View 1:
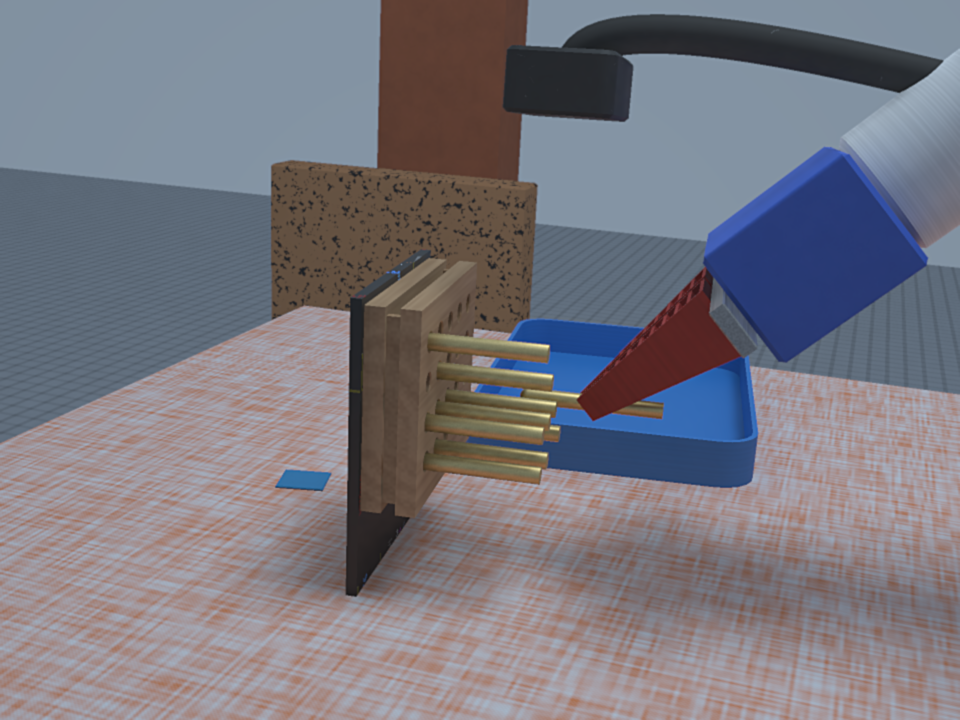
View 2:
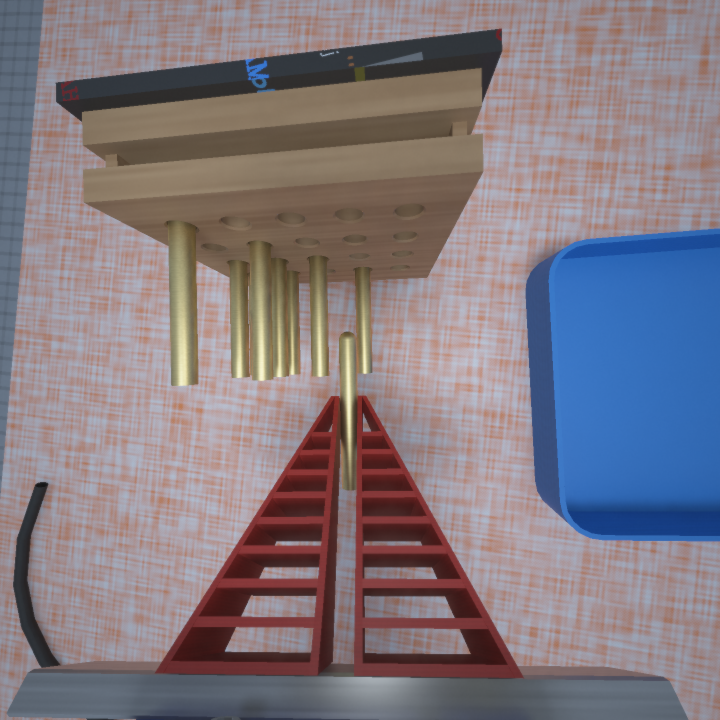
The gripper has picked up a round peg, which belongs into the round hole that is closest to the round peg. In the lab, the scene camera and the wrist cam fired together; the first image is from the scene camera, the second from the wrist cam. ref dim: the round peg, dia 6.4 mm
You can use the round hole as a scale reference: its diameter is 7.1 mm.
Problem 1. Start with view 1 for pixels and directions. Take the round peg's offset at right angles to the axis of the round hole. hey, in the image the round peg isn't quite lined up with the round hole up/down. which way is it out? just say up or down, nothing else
down

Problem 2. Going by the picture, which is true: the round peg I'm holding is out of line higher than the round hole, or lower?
lower

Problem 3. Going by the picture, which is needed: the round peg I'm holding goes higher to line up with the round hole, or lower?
higher

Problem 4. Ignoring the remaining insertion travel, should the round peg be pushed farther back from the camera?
Yes.

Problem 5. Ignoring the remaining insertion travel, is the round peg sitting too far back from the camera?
No.

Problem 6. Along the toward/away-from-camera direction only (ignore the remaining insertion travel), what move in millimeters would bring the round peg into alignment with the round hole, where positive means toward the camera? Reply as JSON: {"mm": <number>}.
{"mm": -4.8}
